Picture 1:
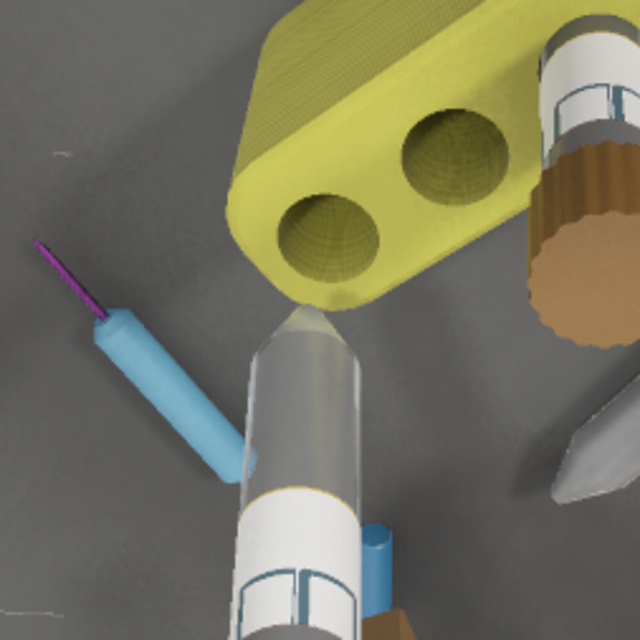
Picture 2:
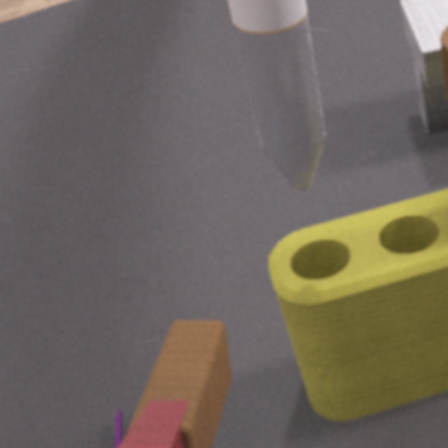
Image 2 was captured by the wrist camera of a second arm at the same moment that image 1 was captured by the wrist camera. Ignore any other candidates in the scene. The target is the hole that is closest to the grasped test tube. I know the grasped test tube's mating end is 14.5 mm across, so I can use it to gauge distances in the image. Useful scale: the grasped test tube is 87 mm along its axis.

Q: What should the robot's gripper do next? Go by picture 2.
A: Swing the grasped test tube's back end 3° to the left and 2° further from the camera, pivoting on its tip. Move the grasped test tube 2 mm nearer to the camera. Then slide it straight in.
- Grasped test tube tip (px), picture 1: (308, 314)
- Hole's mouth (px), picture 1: (328, 239)
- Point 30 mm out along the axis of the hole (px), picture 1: (309, 366)
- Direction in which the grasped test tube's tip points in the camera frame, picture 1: [0.00, -0.75, 0.66]
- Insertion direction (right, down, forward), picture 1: [0.07, -0.75, 0.66]
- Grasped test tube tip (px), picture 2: (302, 186)
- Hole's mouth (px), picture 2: (320, 259)
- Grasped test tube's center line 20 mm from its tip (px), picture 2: (288, 113)
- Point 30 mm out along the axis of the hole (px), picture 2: (294, 157)
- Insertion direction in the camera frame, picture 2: [0.12, 0.71, 0.69]
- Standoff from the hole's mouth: 21 mm
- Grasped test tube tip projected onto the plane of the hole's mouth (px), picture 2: (319, 254)
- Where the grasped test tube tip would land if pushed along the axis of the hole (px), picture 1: (321, 229)
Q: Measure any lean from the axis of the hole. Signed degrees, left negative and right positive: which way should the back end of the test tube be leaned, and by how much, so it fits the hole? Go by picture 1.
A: -4°
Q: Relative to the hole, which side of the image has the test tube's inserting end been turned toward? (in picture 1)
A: Left
